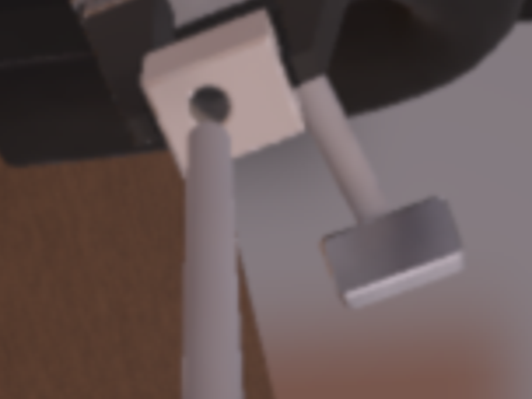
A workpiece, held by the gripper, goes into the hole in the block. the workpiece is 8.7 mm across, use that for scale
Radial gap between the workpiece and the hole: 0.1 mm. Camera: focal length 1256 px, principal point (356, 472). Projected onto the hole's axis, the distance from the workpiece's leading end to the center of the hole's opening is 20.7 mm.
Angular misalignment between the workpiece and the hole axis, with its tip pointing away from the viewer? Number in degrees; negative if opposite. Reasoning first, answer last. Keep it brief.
If it were straight, the workpiece would be seen about 20° from end-on
It's seen about 24° from end-on
Its back end leans 24 - 20 = 4° away from the viewer, so its tip points toward the viewer
Answer: -4

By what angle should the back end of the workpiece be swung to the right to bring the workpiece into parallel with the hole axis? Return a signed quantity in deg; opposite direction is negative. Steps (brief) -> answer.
Tip at (208, 142)
50 mm back along its center line: (210, 269)
If it were straight, that would be at (208, 248)
The difference has a component of 1.9 px to the right
At about 6.09 px/mm, that's 1.9 / 6.09 = 0.3 mm
Its back end leans asin(0.3 / 50) = 0° that way
Answer: 0
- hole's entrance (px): (209, 107)
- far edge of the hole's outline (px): (209, 128)
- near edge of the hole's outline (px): (209, 86)
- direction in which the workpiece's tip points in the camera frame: [-0.10, -0.63, 0.77]
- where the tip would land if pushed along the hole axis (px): (208, 108)
